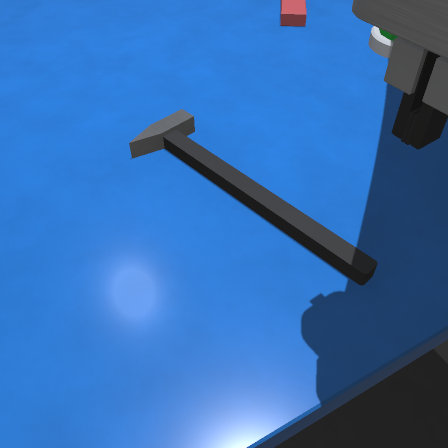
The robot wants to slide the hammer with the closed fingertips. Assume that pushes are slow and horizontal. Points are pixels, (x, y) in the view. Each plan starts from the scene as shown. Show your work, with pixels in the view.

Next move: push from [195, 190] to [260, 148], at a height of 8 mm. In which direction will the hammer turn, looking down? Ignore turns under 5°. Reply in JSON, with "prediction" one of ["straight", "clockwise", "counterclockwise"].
Center of mass: [180, 142]
Looking along the push, its line passes 66 mm right of the center of mass.
Pushing on the right turns it counterclockwise.
Answer: {"prediction": "counterclockwise"}

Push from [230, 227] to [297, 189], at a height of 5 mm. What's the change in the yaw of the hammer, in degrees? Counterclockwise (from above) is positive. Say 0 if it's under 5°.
Center of mass: [180, 142]
Looking along the push, its line passes 126 mm right of the center of mass.
Pushing on the right turns it counterclockwise.
Answer: 22

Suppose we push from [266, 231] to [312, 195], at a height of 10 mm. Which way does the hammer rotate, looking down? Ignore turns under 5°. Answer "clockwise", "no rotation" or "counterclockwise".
Center of mass: [180, 142]
Looking along the push, its line passes 150 mm right of the center of mass.
Pushing on the right turns it counterclockwise.
Answer: counterclockwise

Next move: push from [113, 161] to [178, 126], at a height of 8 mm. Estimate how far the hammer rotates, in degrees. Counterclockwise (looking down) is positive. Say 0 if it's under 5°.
Center of mass: [180, 142]
Looking along the push, its line passes 25 mm left of the center of mass.
Pushing on the left turns it clockwise.
Answer: -35

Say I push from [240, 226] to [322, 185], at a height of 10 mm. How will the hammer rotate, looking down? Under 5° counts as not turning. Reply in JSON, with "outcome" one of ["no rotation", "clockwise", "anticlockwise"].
Center of mass: [180, 142]
Looking along the push, its line passes 136 mm right of the center of mass.
Pushing on the right turns it counterclockwise.
Answer: {"outcome": "anticlockwise"}

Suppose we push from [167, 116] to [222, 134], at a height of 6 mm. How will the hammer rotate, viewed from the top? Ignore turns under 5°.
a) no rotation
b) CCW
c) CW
Center of mass: [180, 142]
Looking along the push, its line passes 38 mm left of the center of mass.
Pushing on the left turns it clockwise.
Answer: c

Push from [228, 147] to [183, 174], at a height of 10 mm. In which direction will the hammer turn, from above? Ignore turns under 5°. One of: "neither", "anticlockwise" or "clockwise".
Center of mass: [180, 142]
Looking along the push, its line passes 42 mm left of the center of mass.
Pushing on the left turns it clockwise.
Answer: clockwise

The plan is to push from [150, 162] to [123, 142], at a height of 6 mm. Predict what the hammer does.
Center of mass: [180, 142]
Looking along the push, its line passes 40 mm left of the center of mass.
Pushing on the left turns it clockwise.
Answer: It slides, and turns clockwise by about 30° (seen from above).
